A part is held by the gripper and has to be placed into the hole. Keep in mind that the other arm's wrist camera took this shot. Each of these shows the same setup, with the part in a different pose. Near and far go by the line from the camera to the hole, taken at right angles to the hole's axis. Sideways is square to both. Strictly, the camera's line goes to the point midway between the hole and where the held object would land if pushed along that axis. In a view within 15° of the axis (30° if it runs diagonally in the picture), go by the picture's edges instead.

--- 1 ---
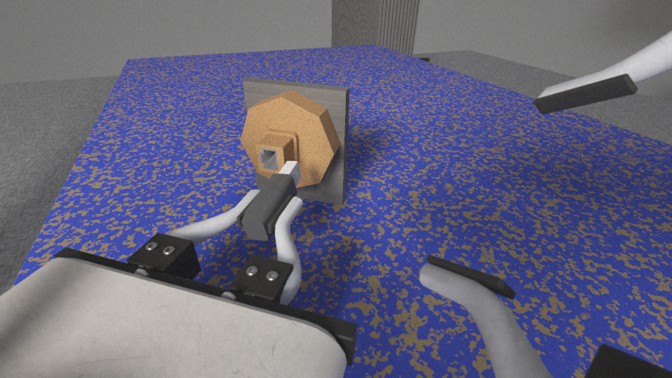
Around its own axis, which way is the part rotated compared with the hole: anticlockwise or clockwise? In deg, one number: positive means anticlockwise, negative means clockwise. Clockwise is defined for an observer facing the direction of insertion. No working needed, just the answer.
8
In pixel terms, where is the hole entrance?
(270, 159)
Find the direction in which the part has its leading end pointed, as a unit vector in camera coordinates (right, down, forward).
[0.27, -0.60, 0.75]

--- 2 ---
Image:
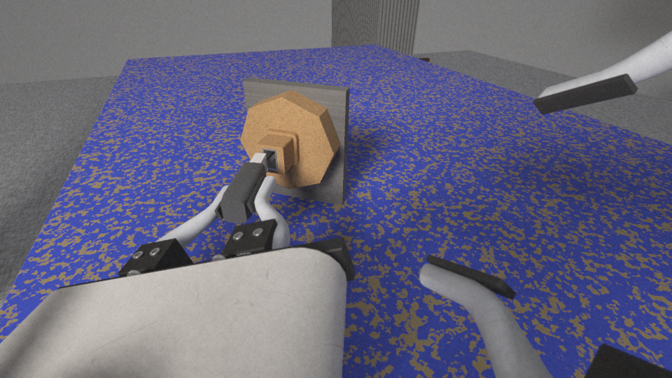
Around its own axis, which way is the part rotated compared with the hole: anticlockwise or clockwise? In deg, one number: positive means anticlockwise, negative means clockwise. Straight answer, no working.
1
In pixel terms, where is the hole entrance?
(270, 159)
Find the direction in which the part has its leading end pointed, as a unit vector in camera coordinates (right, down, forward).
[0.07, -0.54, 0.84]

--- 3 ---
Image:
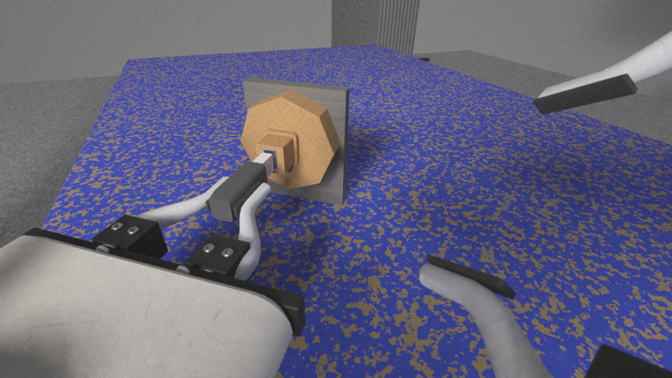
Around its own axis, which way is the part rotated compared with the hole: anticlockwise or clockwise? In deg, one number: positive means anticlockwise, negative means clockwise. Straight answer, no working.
0
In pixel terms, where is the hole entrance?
(270, 159)
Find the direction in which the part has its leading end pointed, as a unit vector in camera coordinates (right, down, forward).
[0.28, -0.52, 0.81]

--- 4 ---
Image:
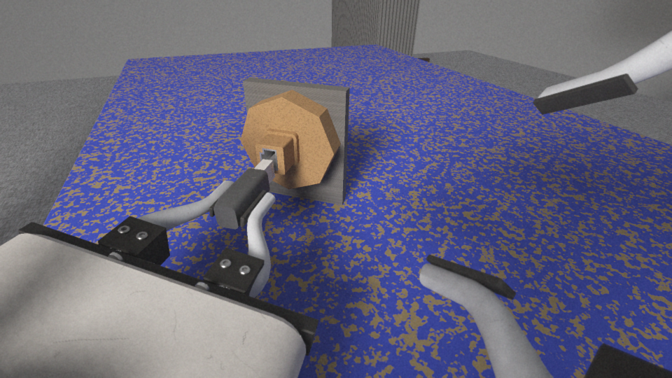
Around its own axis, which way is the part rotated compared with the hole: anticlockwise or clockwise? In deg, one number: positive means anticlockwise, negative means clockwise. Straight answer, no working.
2
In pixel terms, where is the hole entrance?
(270, 159)
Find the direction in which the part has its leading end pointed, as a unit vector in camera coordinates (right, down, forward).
[0.24, -0.52, 0.82]

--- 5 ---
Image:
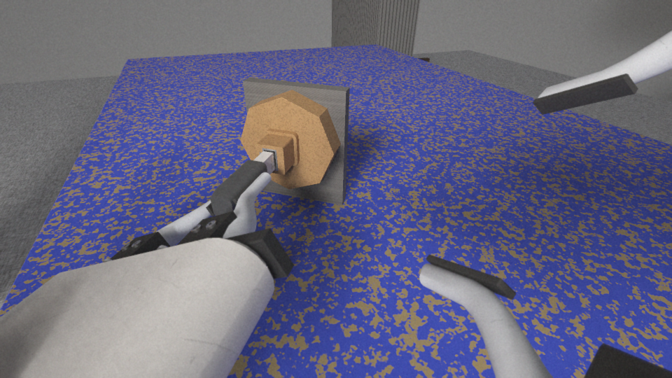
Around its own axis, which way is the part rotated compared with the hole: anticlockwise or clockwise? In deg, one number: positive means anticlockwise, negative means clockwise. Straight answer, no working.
0
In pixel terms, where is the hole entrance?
(270, 159)
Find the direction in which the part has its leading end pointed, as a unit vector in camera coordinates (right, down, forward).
[0.28, -0.52, 0.81]

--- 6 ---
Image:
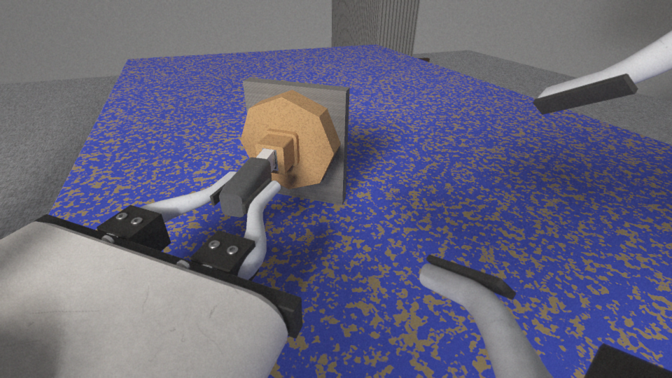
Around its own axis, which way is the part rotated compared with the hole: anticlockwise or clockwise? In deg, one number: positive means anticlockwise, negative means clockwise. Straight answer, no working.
-1
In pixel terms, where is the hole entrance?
(270, 159)
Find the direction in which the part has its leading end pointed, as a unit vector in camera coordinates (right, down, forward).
[0.19, -0.52, 0.83]

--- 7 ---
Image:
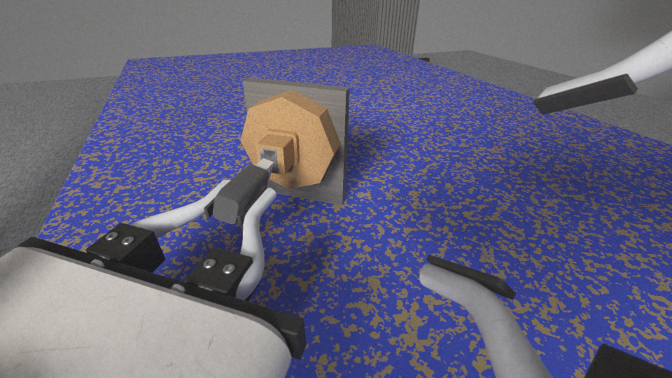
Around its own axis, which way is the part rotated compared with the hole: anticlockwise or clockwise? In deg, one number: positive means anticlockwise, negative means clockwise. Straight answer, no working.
-14
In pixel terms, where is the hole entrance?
(270, 159)
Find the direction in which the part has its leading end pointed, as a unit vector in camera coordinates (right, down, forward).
[0.18, -0.42, 0.89]

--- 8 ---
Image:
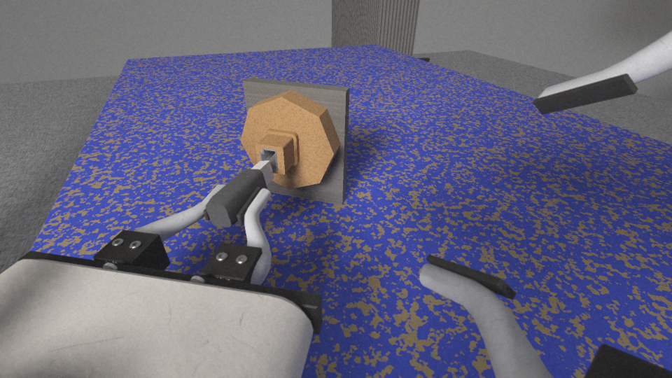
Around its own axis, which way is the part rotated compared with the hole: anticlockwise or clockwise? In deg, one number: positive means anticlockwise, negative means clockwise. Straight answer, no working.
11
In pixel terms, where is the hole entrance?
(270, 159)
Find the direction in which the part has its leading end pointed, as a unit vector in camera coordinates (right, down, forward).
[0.28, -0.48, 0.83]
